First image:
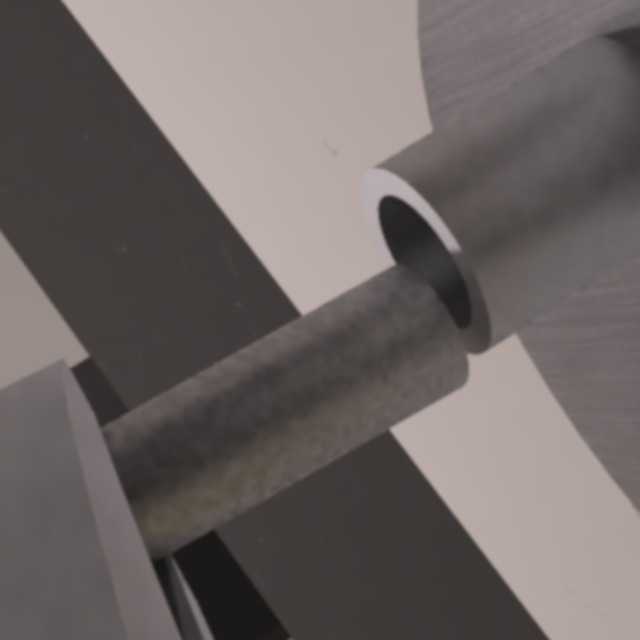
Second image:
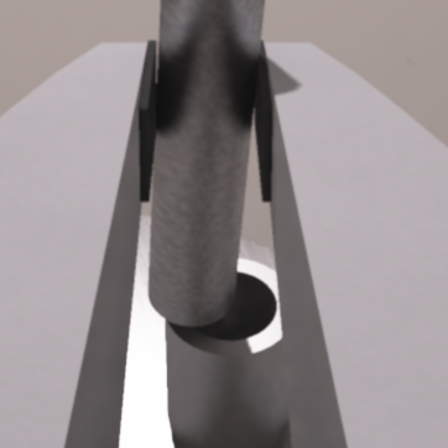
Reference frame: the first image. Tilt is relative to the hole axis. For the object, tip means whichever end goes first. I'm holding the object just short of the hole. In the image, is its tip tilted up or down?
Down
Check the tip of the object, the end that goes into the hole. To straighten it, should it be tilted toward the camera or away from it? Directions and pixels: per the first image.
Toward the camera
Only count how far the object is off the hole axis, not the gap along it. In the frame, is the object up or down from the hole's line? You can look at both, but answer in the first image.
It's down from the line in the frame.
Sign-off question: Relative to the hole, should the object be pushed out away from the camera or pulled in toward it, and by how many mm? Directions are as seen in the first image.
In toward the camera, 2.6 mm
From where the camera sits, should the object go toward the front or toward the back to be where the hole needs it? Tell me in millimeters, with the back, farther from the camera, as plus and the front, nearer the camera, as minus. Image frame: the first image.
-2.6 mm
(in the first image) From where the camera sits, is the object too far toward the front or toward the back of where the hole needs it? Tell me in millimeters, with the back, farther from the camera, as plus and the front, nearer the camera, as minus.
+2.6 mm
